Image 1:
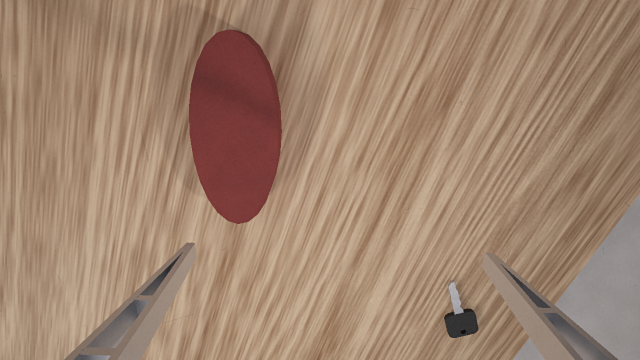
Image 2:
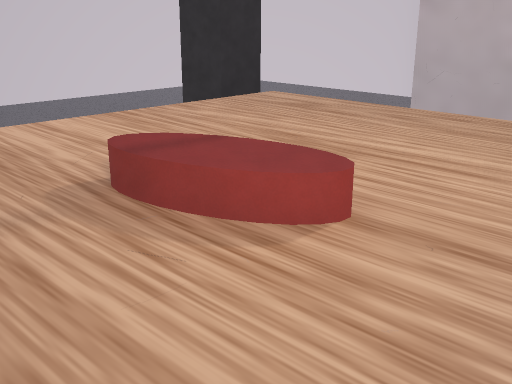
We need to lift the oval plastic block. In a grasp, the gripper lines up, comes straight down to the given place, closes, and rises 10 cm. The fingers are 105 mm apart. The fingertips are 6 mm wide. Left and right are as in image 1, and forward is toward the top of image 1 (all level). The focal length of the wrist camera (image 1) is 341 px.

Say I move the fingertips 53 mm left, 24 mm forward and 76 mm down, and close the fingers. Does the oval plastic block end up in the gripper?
Yes

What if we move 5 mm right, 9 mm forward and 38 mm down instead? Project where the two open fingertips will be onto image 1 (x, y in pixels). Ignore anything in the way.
(231, 187) and (460, 195)

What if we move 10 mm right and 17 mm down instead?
(235, 227) and (490, 236)

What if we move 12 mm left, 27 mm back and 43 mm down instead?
(209, 246) and (414, 253)

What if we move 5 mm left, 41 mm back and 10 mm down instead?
(204, 317) and (445, 324)

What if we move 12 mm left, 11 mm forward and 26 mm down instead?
(183, 193) and (431, 202)

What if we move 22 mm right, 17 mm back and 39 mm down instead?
(273, 233) and (487, 241)

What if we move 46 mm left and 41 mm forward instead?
(34, 141) and (363, 153)
